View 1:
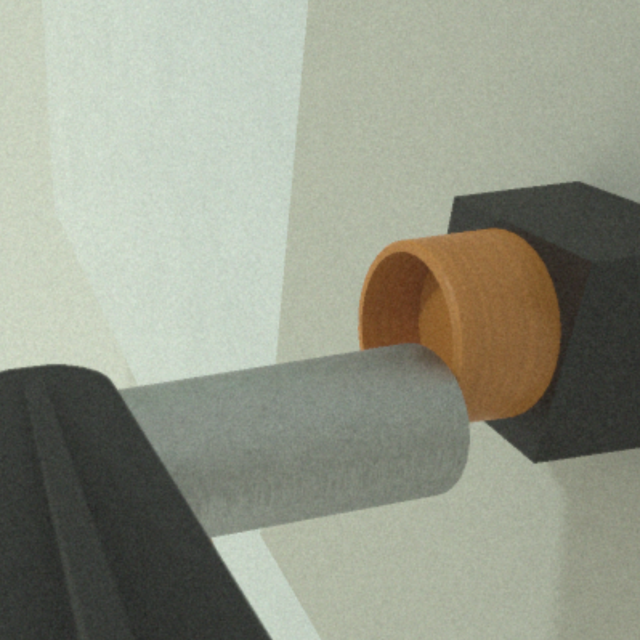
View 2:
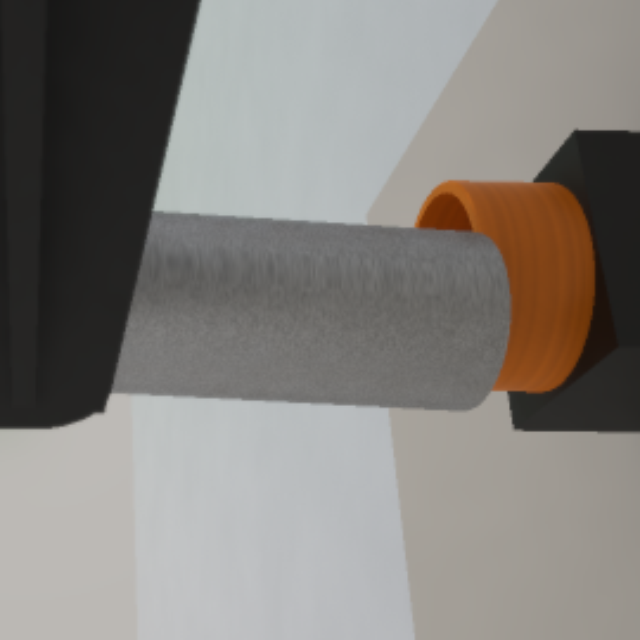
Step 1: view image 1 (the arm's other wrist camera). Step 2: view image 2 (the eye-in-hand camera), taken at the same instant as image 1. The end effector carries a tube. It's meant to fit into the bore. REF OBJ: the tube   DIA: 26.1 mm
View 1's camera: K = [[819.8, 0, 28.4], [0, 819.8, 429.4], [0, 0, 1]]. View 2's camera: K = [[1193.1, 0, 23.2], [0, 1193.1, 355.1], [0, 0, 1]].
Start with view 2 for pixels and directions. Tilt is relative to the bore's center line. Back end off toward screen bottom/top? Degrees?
Toward screen top, 2°
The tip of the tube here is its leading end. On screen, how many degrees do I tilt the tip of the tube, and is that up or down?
2°, up
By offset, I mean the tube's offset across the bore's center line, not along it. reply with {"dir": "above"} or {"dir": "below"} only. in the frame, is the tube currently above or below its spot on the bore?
{"dir": "below"}
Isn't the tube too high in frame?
No
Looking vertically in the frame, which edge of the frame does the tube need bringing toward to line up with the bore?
The top edge
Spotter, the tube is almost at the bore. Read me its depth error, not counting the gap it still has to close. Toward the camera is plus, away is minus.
+13.6 mm
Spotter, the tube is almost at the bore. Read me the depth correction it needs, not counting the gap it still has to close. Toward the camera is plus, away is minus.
-13.6 mm
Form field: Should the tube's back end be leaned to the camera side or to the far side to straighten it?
The back end should be leaned 3° to the far side.
